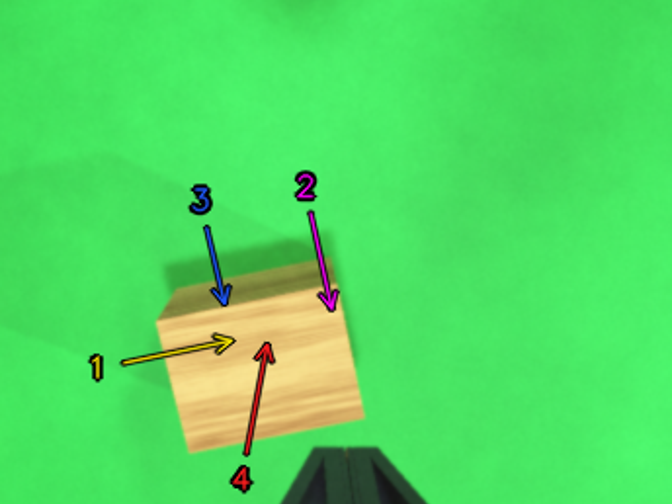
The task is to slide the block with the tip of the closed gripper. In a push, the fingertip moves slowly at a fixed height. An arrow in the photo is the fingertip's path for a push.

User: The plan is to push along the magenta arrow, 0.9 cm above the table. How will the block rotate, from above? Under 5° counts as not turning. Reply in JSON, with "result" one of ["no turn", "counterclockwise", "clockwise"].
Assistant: {"result": "clockwise"}
